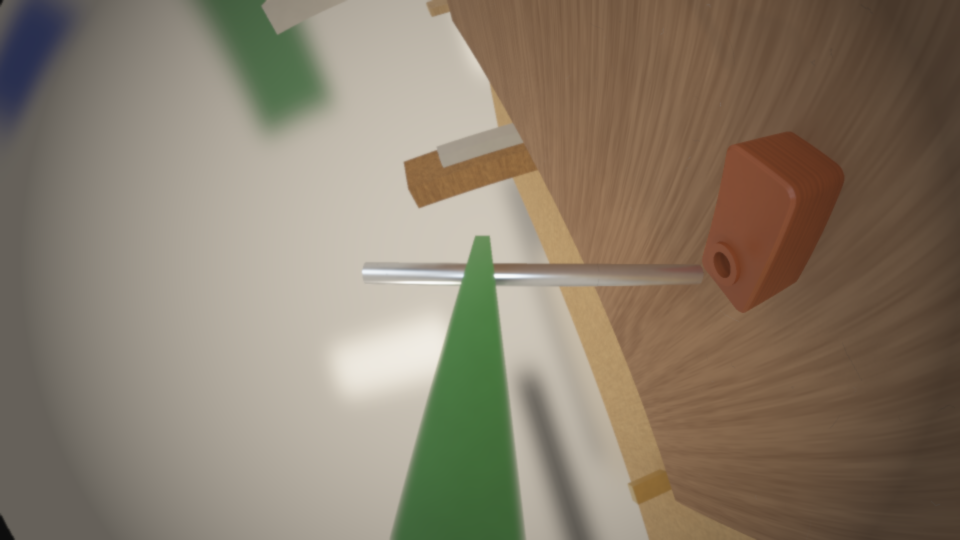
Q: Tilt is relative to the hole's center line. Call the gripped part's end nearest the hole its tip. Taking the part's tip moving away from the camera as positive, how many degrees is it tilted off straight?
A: 5°

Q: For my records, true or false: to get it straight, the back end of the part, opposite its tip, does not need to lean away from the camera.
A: False

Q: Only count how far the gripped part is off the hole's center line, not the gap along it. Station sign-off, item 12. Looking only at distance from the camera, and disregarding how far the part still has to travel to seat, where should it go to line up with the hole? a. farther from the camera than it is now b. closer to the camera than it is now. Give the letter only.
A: a

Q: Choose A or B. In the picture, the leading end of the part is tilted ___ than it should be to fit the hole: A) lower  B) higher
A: A

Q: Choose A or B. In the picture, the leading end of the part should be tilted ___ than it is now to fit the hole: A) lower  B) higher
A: B

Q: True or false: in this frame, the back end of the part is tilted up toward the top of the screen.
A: True
